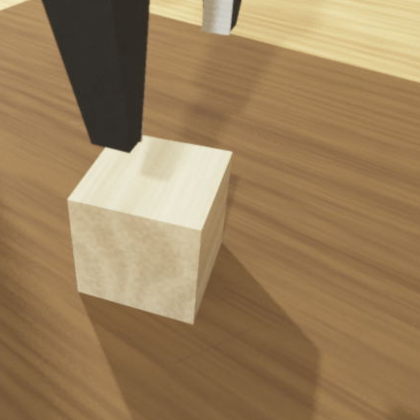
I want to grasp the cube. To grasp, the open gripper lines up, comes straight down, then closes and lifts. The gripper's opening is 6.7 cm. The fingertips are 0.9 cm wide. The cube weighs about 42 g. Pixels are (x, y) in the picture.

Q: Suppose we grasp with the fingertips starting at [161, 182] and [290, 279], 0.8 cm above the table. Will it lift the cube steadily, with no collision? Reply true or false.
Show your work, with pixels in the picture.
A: Way in: clear.
The fingers overlap it by 3.3 cm from their tips.
They only catch its edge, so the first finger pushes it aside.
Answer: false
